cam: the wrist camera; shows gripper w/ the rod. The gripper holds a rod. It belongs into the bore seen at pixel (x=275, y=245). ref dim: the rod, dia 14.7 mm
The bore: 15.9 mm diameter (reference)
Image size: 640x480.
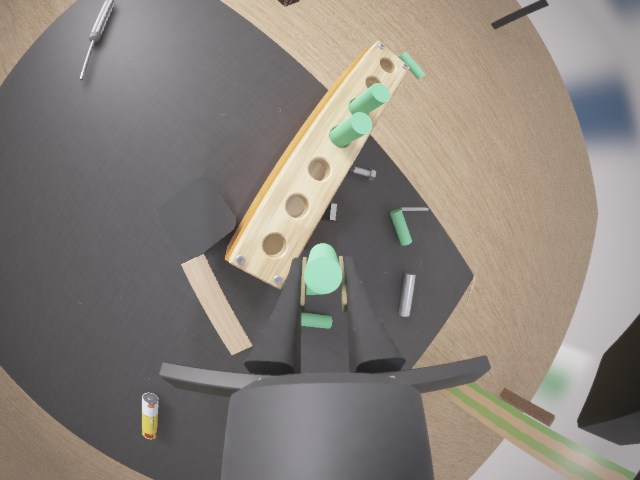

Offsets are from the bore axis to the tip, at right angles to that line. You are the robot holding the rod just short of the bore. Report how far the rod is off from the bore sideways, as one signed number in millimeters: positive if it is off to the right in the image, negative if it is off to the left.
+21.1 mm
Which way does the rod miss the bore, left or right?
right
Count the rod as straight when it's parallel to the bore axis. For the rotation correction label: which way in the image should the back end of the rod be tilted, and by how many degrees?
Right, 20°
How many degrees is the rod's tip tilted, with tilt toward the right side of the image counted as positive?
20°
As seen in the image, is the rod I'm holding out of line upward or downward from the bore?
downward
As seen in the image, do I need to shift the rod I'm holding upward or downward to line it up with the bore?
upward
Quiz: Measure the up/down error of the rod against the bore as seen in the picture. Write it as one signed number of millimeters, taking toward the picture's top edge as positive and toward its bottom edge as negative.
-3.2 mm
